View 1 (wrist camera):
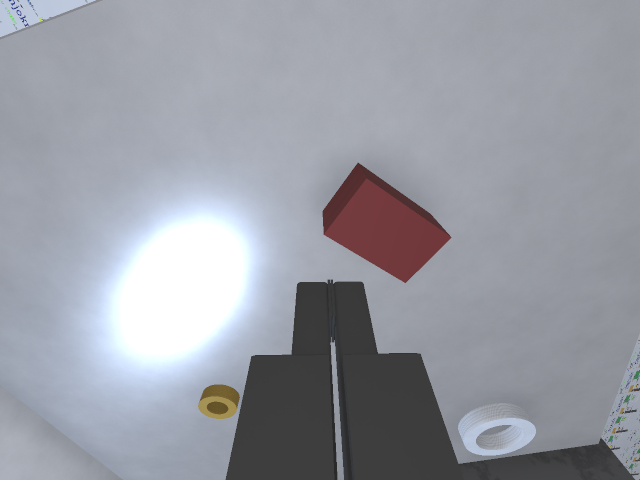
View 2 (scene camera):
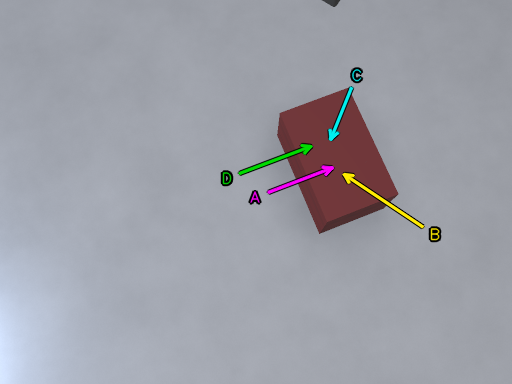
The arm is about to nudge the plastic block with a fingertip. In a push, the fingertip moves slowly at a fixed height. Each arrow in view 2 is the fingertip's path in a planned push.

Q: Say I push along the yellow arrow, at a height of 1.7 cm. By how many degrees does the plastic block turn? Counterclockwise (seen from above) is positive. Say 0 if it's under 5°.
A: 0
